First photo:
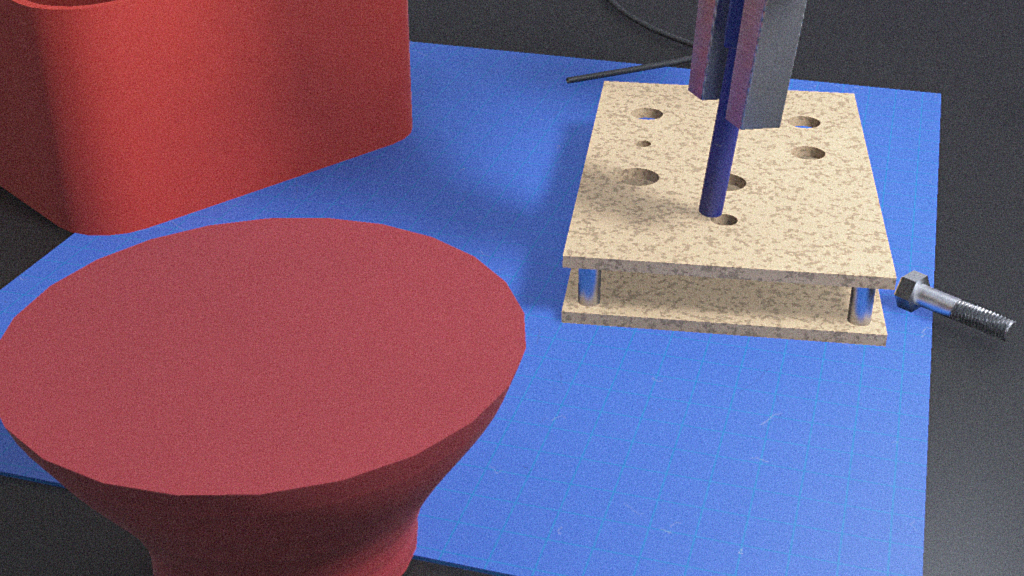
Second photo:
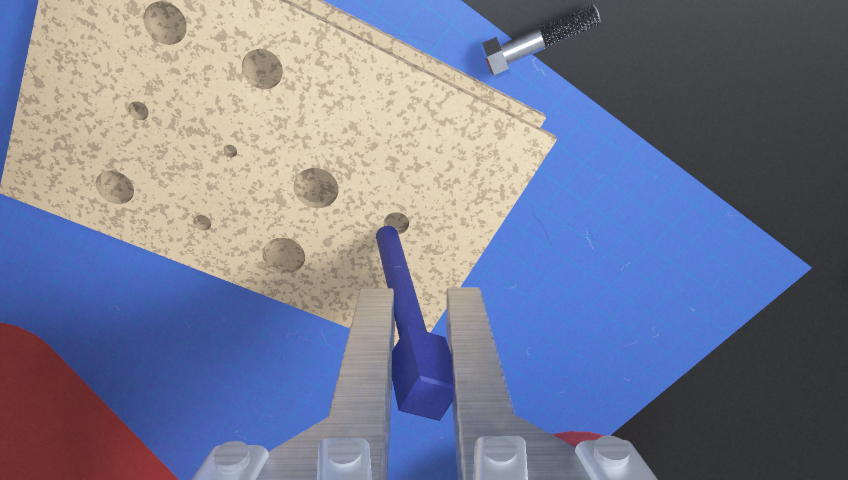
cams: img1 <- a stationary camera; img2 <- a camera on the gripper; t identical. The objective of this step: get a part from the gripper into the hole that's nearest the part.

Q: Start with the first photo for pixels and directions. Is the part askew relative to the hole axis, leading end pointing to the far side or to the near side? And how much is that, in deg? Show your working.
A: Leading end at (710, 210)
20 mm back along its center line: (725, 134)
If it were straight, that would be at (717, 128)
The difference has a component of 4.7 px to the near side
At about 1.74 px/mm, that's 4.7 / 1.74 = 2.7 mm
Its tail end leans asin(2.7 / 20) = 8° that way, so its leading end points to the far side
Answer: 8 degrees to the far side
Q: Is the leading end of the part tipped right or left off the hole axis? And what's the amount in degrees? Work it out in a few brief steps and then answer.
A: Leading end at (710, 210)
20 mm back along its center line: (725, 134)
If it were straight, that would be at (717, 128)
The difference has a component of 8.7 px right
At about 4.64 px/mm, that's 8.7 / 4.64 = 1.9 mm
Its tail end leans asin(1.9 / 20) = 5° that way, so its leading end points left
Answer: 5 degrees left
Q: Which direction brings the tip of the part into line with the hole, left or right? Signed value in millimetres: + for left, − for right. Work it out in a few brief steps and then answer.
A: Leading end at (710, 210), hole at (724, 219)
Gap along the axis ≈ 1.6 mm
Pushed straight in, it lands at (709, 217)
Its miss has a component of 14.4 px left
Scale that way ≈ 4.47 px/mm
Offset = 14.4 / 4.47 = 3.2 mm
Answer: -3.2
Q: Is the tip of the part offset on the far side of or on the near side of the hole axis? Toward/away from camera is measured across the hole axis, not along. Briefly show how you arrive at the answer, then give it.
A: The first photo: leading end at (710, 210), hole at (724, 219)
The second photo: leading end at (387, 235), hole at (396, 223)
Let g be the gap along the axis, d the offset away from the first photo's camera, and s the offset to the right in the first photo
s ≈ -3.2 mm
In the first photo it looks 1.7 mm out along the axis: 0.9 g + 0.43 d = 1.7
In the second photo it looks -2.1 mm across the axis (right is positive): -0.91 d + 0.43 s = -2.1
Solving: g = 1.5 mm, d = 0.8 mm
Answer: Far side
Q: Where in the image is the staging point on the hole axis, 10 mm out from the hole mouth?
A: (727, 179)
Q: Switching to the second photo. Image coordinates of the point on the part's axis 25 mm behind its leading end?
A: (402, 293)
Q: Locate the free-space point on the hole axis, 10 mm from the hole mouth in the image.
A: (395, 245)
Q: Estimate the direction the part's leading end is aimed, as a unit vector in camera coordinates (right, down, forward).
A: [-0.18, -0.49, 0.85]
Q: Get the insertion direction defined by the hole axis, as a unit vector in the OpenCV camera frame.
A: [-0.01, -0.51, 0.86]
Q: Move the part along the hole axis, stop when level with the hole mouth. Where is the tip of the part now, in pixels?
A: (387, 232)
